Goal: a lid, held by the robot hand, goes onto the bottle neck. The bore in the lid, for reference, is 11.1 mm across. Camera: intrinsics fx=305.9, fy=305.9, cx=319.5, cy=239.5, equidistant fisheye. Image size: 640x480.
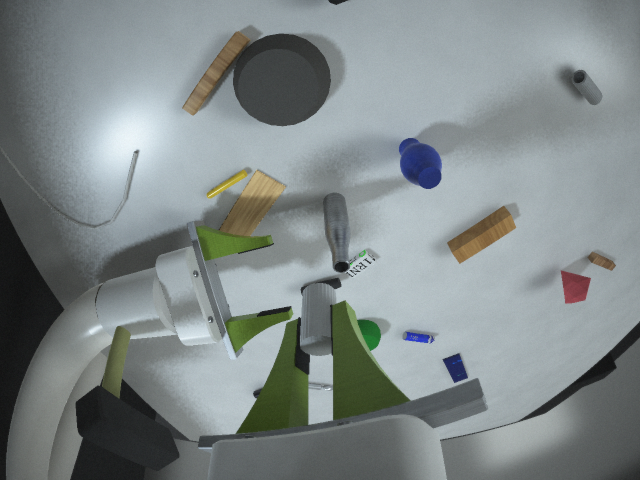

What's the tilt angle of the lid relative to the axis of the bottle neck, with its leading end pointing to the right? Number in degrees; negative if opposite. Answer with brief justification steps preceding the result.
Leading end at (319, 294)
20 mm back along its center line: (319, 330)
If it were straight, that would be at (320, 331)
The difference has a component of 1.0 px to the left
At about 2.44 px/mm, that's 1.0 / 2.44 = 0.4 mm
Its rear end leans asin(0.4 / 20) = 1° that way, so its leading end points to the right
Final answer: 1

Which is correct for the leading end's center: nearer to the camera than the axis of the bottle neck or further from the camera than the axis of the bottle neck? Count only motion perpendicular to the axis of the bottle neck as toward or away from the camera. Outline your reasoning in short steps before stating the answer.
Leading end at (319, 294), bottle neck at (341, 266)
Gap along the axis ≈ 35.1 mm
Pushed straight on, it lands at (317, 243)
Its miss has a component of 24.7 px nearer to the camera
Scale that way ≈ 1.32 px/mm
Offset = 24.7 / 1.32 = 18.7 mm
Final answer: nearer

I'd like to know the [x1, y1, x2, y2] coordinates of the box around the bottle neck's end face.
[332, 260, 350, 273]

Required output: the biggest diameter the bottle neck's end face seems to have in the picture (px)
18

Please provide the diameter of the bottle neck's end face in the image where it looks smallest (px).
12

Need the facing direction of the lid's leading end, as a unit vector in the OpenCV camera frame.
[0.00, -0.61, 0.80]
